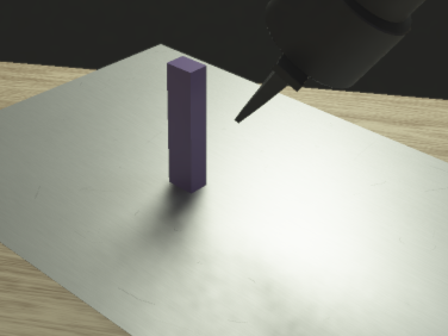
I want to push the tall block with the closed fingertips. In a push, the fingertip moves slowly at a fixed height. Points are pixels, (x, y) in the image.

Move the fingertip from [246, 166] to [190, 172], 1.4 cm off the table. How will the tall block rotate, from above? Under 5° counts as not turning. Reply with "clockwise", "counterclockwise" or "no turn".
clockwise
